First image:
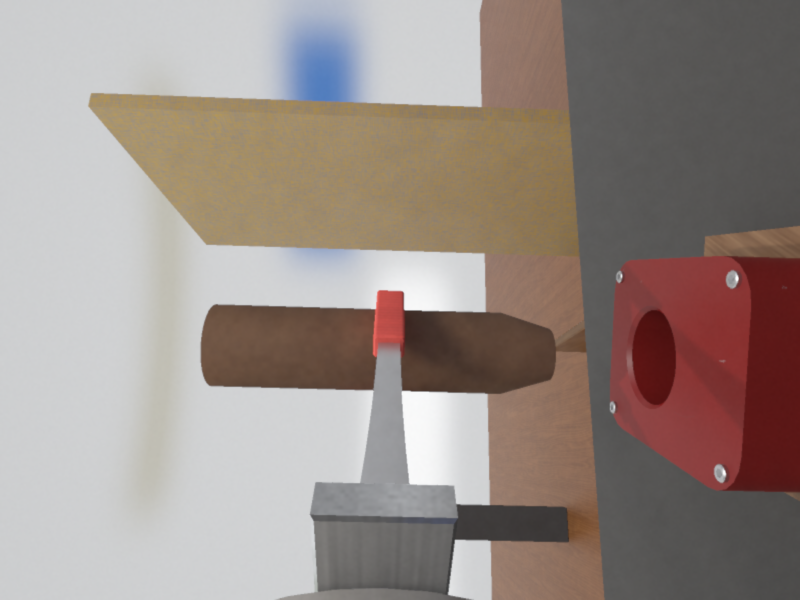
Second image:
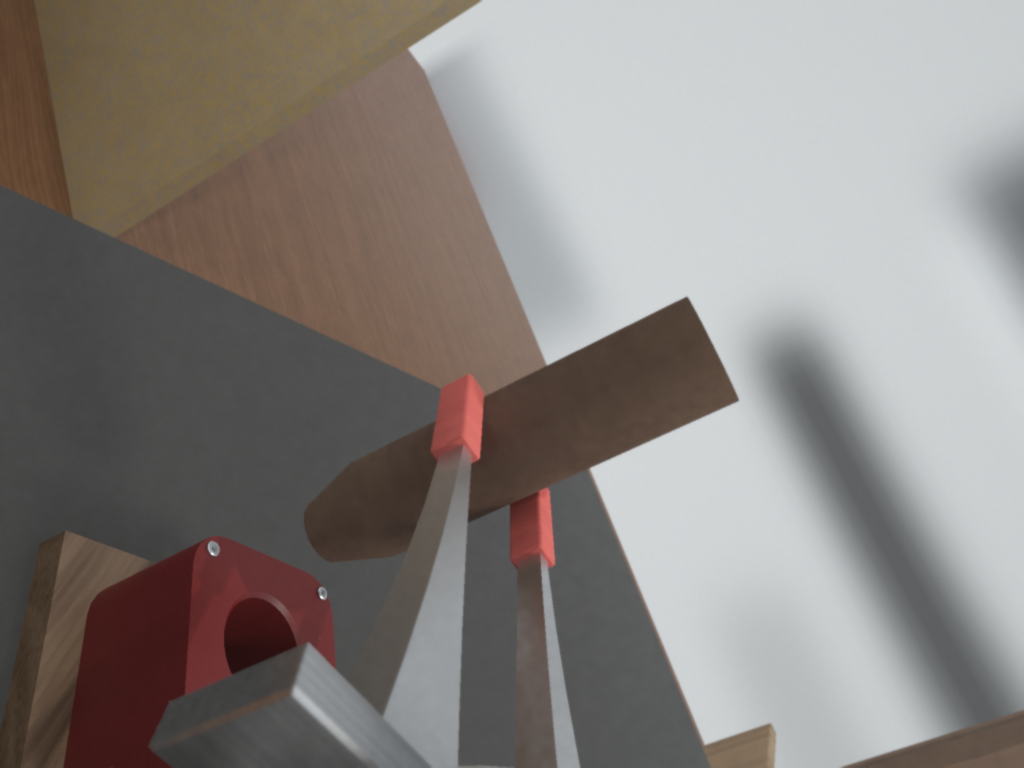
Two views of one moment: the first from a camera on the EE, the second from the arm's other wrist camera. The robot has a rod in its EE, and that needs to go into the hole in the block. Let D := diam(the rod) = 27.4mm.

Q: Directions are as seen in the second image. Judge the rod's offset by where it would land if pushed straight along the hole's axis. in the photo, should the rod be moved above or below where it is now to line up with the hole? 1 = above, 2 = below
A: 2
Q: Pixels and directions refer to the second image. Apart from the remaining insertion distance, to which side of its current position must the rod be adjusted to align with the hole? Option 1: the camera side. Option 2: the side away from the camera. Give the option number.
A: 1
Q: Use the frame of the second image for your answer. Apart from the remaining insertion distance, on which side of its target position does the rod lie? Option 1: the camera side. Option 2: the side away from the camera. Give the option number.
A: 2
